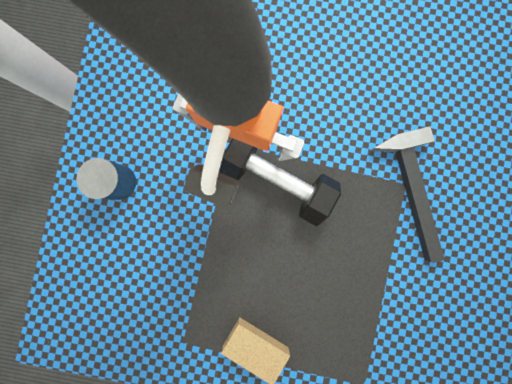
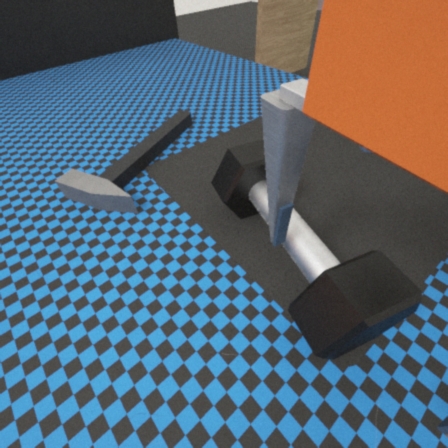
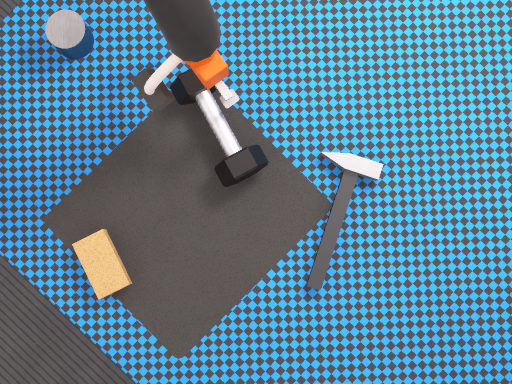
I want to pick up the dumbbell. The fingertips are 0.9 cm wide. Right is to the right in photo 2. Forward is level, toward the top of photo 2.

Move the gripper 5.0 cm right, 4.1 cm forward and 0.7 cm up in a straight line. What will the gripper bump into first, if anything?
Nothing
